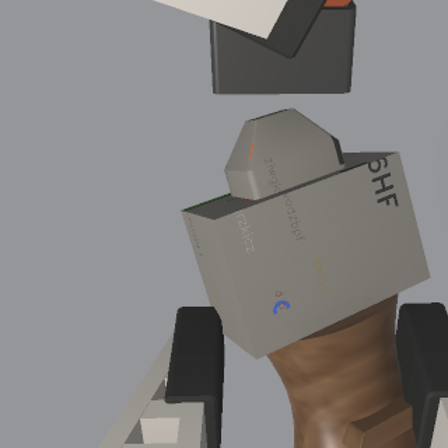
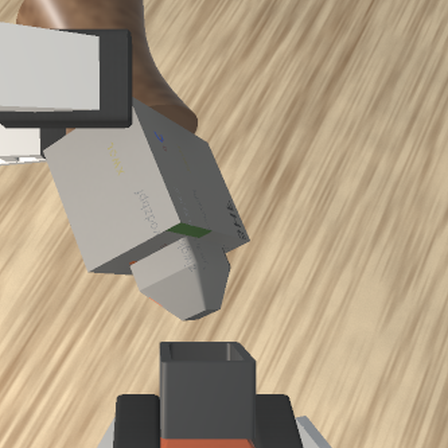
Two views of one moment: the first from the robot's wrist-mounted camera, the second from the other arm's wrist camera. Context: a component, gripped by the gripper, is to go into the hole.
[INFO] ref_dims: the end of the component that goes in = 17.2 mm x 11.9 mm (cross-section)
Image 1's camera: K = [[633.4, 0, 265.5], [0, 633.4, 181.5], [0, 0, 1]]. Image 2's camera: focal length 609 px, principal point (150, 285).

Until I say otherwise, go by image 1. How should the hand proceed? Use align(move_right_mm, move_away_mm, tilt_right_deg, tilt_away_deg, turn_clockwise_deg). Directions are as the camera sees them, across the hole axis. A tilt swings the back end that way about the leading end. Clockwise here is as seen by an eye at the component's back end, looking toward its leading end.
align(1.8, 0.6, -16, 21, -26)

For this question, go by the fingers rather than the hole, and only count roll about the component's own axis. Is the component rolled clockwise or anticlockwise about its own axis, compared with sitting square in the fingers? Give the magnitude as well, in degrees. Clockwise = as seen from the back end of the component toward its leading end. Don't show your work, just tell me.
clockwise, 23°
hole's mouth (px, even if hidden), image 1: (280, 75)
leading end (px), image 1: (269, 114)
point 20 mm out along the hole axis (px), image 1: (279, 181)
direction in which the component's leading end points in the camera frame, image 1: [-0.27, -0.95, -0.16]
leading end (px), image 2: (201, 314)
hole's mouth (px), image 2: (203, 351)
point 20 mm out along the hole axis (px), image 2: (204, 239)
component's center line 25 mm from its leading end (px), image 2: (151, 189)
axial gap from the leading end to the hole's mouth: 6.8 mm
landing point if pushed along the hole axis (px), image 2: (201, 352)
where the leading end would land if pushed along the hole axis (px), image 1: (269, 76)

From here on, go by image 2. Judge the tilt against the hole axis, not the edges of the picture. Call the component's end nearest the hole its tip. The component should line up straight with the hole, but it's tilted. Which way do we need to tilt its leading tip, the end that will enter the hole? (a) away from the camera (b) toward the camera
a

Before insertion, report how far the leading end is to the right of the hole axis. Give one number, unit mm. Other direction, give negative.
-0.4

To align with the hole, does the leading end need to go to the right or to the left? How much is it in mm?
right, 0.4 mm
